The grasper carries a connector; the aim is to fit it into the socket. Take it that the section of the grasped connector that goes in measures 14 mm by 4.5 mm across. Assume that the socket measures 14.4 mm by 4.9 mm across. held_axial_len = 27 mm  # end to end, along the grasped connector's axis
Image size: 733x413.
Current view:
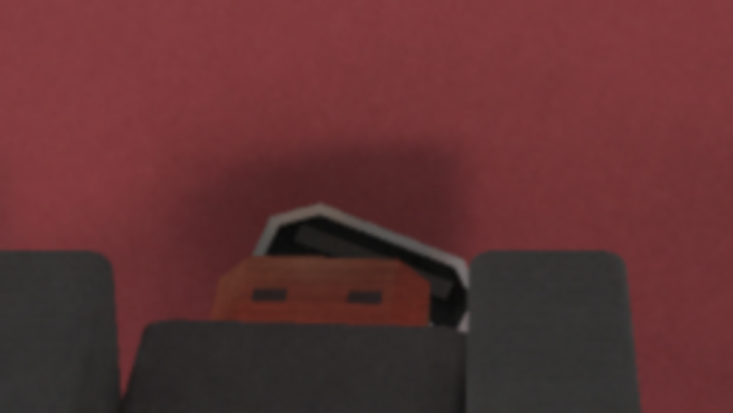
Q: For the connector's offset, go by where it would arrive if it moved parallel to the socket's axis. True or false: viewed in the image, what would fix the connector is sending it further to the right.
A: True

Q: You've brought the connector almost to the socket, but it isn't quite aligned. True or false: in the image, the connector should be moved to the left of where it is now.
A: False

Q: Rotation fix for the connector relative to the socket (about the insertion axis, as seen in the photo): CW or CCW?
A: CW

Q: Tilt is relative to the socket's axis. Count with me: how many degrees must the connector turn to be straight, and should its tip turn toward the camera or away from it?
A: 4 degrees, away from the camera.

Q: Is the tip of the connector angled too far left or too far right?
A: Too far right
